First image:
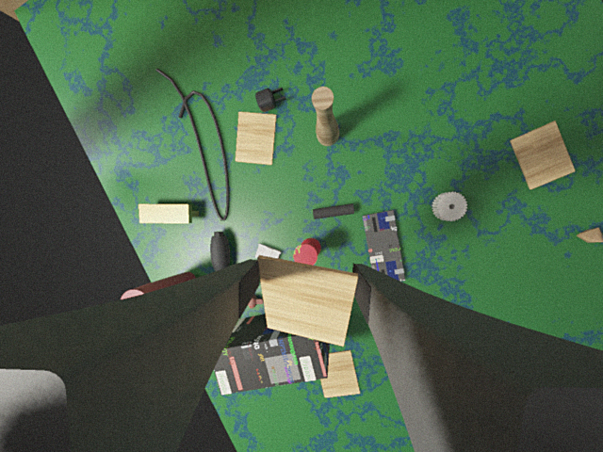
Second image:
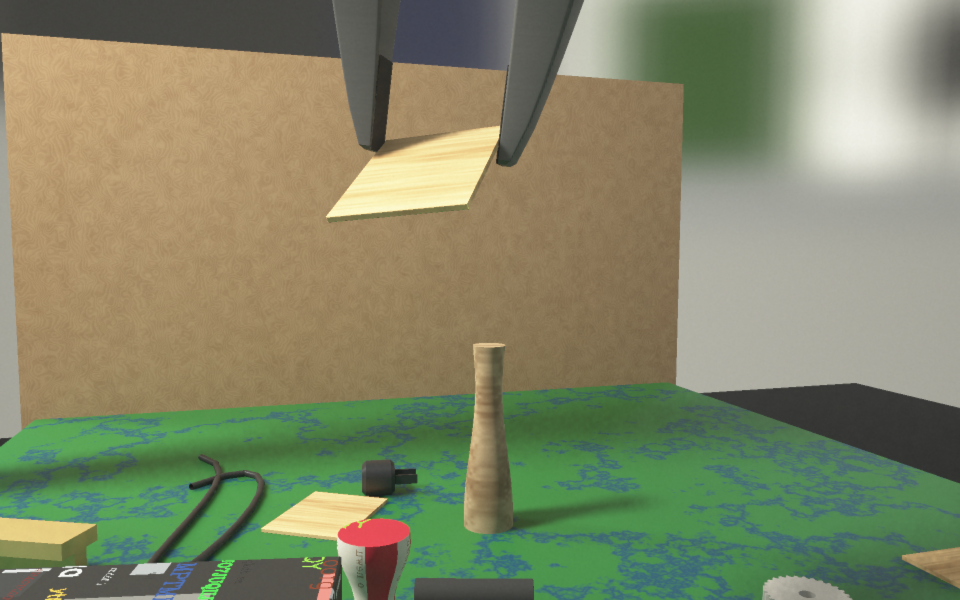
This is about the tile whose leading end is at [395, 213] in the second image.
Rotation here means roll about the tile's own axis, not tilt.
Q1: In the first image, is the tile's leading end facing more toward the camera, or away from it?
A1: Away
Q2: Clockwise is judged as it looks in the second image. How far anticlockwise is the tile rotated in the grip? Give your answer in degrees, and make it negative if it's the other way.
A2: 13
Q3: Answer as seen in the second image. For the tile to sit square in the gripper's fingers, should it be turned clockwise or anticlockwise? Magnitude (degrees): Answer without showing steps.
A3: Clockwise, 13°
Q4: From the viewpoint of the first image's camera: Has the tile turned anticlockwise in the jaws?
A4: No
